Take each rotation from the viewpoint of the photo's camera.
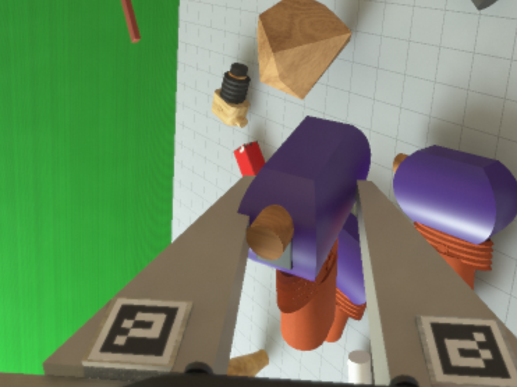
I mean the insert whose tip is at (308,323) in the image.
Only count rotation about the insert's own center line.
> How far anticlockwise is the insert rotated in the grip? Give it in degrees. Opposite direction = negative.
-21
